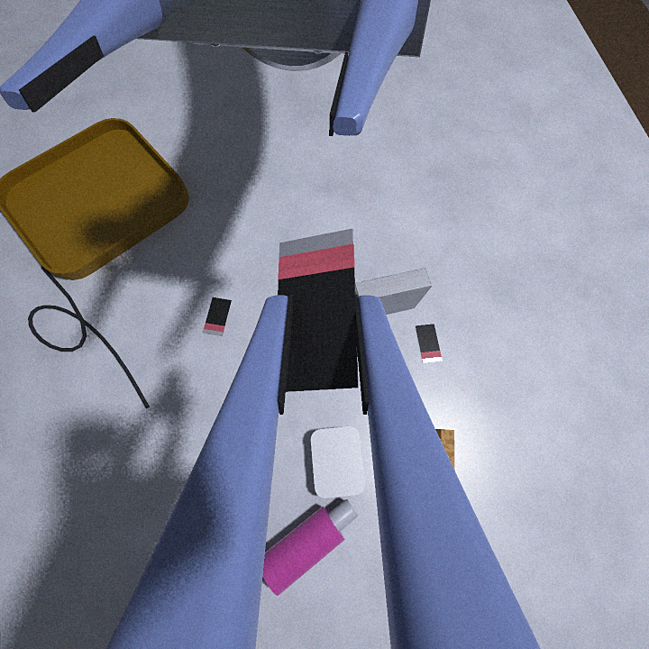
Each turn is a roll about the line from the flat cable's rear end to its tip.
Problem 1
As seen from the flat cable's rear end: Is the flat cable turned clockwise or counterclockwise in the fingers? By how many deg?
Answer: counterclockwise, 19 deg
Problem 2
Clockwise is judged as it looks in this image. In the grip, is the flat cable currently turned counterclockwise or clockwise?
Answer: counterclockwise
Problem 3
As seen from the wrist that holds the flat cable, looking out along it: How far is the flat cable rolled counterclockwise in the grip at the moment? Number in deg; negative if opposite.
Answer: 19
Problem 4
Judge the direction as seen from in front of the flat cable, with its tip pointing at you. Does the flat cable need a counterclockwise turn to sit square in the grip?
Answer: yes
